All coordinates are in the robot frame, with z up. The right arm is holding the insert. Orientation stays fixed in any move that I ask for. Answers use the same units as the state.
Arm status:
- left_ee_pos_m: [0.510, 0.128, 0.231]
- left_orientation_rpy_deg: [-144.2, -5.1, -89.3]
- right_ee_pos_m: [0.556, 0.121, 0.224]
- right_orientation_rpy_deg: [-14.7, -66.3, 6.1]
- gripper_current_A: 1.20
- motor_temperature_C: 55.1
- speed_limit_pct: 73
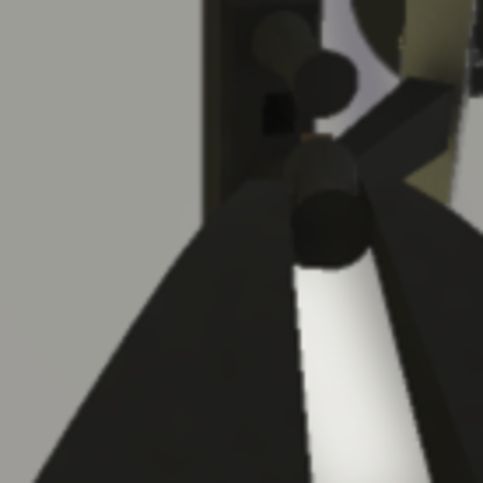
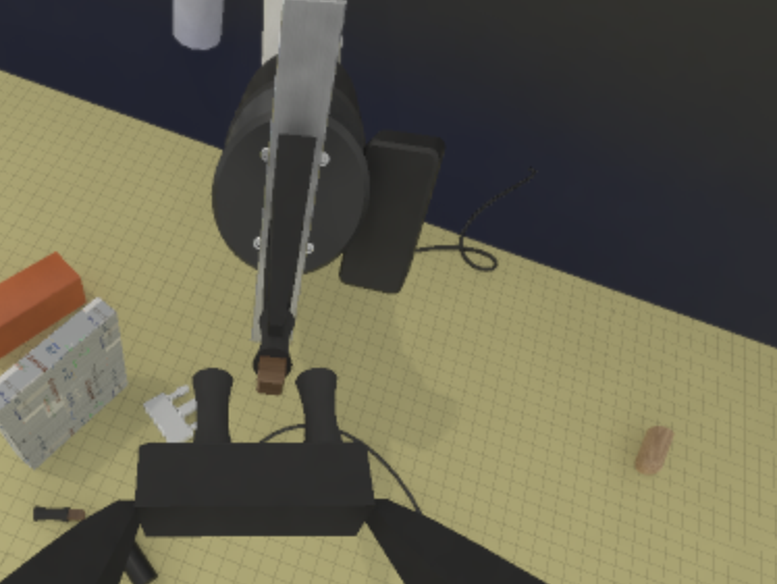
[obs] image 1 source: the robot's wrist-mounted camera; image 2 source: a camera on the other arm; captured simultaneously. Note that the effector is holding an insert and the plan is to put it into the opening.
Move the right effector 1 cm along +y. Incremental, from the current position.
[0.000, 0.010, 0.000]

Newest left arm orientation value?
[-144.2, -5.1, -89.3]
